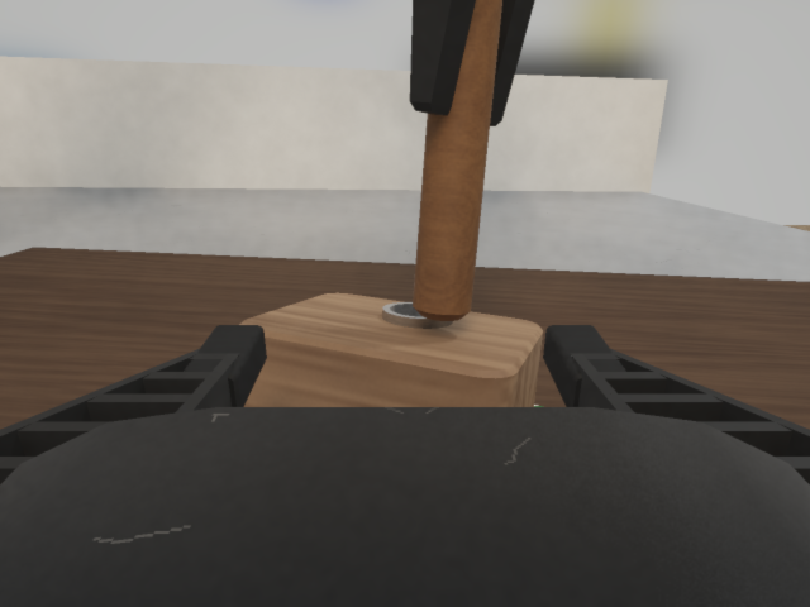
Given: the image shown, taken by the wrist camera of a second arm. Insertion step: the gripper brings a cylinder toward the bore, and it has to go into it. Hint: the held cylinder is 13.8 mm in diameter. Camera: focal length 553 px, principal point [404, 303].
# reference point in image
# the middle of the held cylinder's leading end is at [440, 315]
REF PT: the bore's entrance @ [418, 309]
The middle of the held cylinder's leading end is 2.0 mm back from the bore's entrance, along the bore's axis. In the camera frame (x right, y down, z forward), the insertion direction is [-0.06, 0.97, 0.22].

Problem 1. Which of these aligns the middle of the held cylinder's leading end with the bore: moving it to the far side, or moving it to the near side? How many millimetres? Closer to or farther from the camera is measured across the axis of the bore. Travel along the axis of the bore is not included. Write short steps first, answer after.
Tip at [440, 315], bore at [418, 309]
Gap along the axis ≈ 2.0 mm
Pushed straight in, it lands at [440, 324]
Its miss has a component of 12.3 px to the near side
Scale that way ≈ 0.95 px/mm
Offset = 12.3 / 0.95 = 12.9 mm
So: Far side, 12.9 mm
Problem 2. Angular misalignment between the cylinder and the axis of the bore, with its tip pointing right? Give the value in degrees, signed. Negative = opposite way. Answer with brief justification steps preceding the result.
Tip at [440, 315]
50 mm back along its center line: [461, 92]
If it were straight, that would be at [458, 92]
The difference has a component of 2.1 px right
At about 4.63 px/mm, that's 2.1 / 4.63 = 0.5 mm
Its rear end leans asin(0.5 / 50) = 1° that way, so its tip points left
So: -1
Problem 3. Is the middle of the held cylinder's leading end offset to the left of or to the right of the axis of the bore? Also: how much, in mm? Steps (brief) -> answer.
Tip at [440, 315], bore at [418, 309]
Gap along the axis ≈ 2.0 mm
Pushed straight in, it lands at [440, 324]
Its miss has a component of 22.9 px right
Scale that way ≈ 4.02 px/mm
Offset = 22.9 / 4.02 = 5.7 mm
So: Right, 5.7 mm
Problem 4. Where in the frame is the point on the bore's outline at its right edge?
[446, 312]
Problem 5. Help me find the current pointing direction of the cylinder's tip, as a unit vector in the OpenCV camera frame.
[-0.07, 0.97, 0.23]
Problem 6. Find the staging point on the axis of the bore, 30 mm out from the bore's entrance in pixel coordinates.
[426, 192]
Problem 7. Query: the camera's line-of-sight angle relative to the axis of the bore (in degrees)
77°
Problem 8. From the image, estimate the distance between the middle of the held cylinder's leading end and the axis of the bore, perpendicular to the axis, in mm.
14.2 mm
